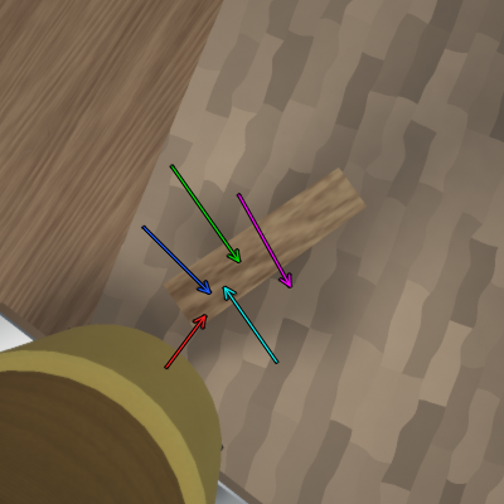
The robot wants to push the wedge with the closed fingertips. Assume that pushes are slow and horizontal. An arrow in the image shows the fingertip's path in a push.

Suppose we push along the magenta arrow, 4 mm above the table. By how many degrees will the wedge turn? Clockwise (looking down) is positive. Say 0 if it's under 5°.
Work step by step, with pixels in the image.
The push goes from (238, 195) to (289, 285).
In the image, it goes mostly down.
The center of mass is at (248, 259).
The push's line passes right of the center of mass.
Pushing down, right of the center of mass, turns it clockwise.
Answer: 53
